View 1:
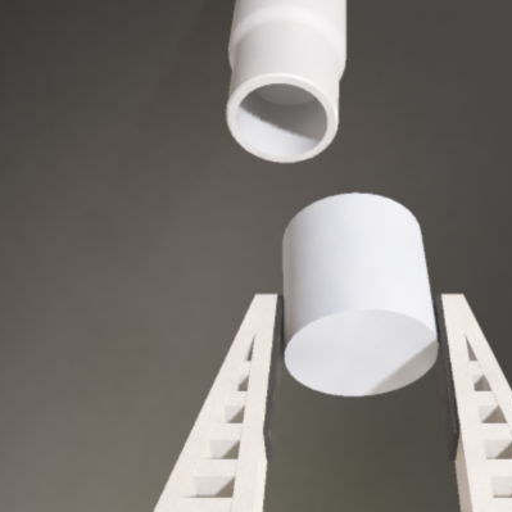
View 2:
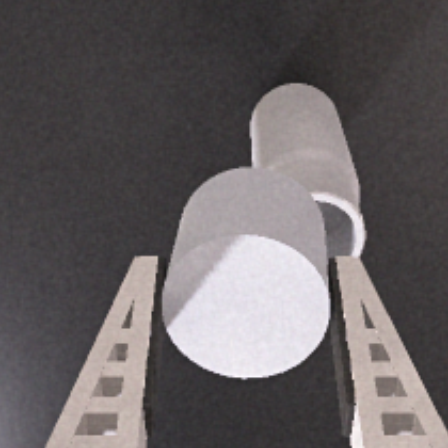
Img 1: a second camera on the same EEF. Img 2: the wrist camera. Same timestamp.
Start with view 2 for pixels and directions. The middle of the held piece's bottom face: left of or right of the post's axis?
left
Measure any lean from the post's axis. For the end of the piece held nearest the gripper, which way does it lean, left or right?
left
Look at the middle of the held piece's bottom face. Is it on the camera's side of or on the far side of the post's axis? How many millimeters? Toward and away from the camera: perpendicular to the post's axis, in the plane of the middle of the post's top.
15.4 mm to the camera's side
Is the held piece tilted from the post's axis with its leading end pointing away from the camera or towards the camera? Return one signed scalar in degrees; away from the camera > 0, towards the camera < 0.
+1
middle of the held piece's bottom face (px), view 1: [352, 242]
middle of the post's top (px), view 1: [282, 121]
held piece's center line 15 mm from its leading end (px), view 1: [356, 297]
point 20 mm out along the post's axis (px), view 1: [277, 185]
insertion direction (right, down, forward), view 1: [0.00, -0.80, 0.61]
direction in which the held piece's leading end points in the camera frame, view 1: [-0.06, -0.80, 0.60]
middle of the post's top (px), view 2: [314, 239]
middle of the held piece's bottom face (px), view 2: [252, 233]
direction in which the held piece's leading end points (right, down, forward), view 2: [0.06, -0.50, 0.86]
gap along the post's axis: 23.2 mm
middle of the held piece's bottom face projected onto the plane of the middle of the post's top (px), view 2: [250, 186]
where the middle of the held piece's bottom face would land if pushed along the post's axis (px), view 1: [351, 168]
